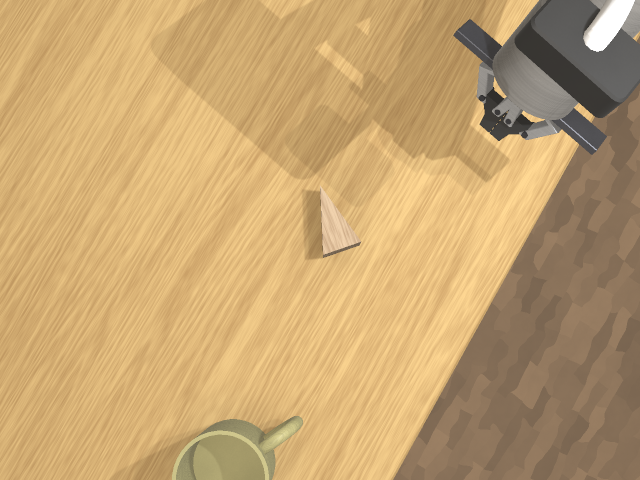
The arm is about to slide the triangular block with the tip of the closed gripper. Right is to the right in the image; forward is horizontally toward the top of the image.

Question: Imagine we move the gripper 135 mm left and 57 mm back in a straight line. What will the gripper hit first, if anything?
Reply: Nothing
